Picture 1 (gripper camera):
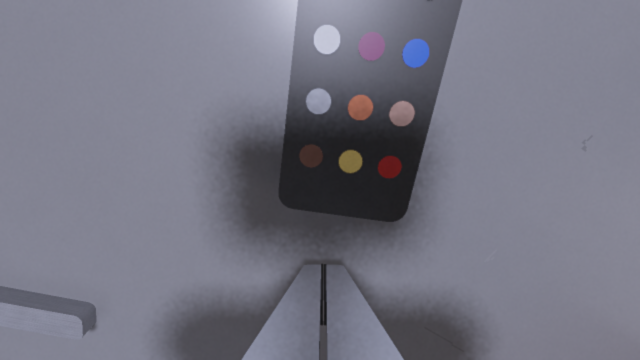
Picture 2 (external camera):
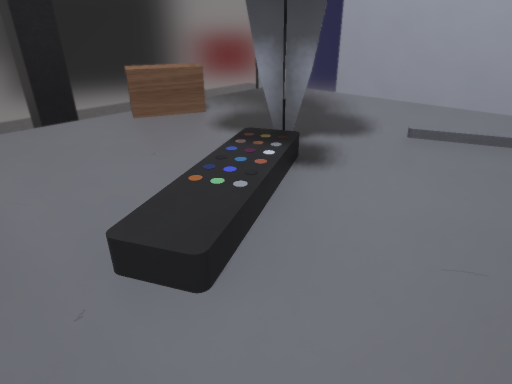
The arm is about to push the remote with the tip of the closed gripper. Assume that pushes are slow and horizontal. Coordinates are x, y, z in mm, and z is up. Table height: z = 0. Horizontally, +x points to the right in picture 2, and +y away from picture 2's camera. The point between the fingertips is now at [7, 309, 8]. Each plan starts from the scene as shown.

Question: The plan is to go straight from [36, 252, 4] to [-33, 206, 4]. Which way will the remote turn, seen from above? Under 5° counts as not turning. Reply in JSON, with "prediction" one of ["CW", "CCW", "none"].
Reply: {"prediction": "CCW"}

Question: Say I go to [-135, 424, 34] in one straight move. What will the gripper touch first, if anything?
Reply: The wooden block

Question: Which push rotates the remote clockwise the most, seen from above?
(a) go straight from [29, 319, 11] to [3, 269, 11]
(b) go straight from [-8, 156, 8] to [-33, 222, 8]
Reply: (b)

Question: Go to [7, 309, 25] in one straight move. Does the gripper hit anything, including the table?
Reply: No

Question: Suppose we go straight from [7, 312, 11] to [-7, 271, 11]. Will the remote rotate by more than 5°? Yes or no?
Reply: No

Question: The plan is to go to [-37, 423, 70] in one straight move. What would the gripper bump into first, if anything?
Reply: Nothing

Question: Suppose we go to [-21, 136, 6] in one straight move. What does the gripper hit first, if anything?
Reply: The remote

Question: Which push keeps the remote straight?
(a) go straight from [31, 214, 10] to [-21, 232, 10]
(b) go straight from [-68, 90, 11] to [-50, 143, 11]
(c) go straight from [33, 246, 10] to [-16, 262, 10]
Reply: (b)
